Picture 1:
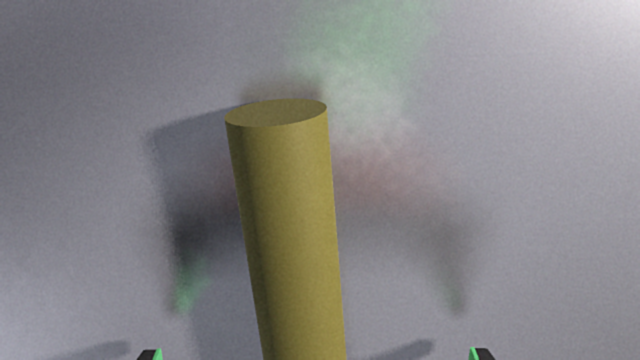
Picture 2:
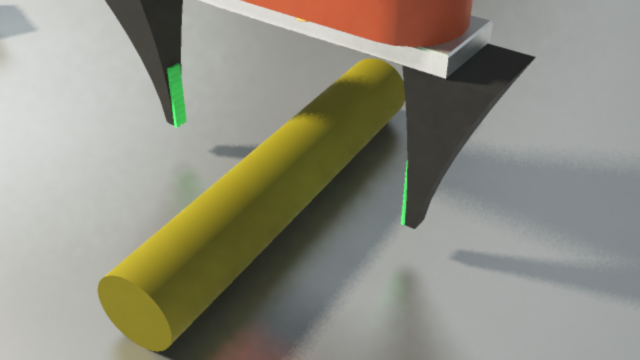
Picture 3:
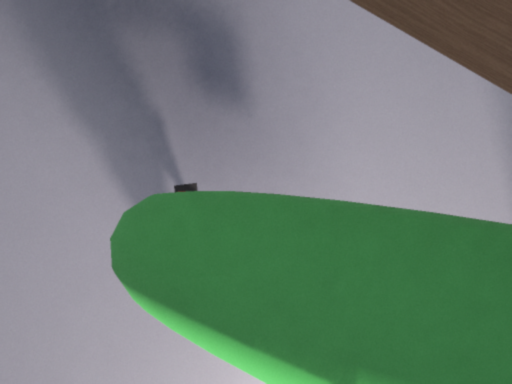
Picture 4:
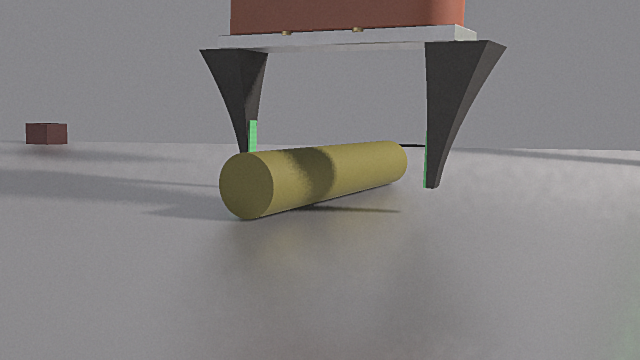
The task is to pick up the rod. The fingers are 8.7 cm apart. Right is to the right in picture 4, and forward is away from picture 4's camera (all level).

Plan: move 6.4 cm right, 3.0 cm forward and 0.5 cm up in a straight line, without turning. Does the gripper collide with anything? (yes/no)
yes
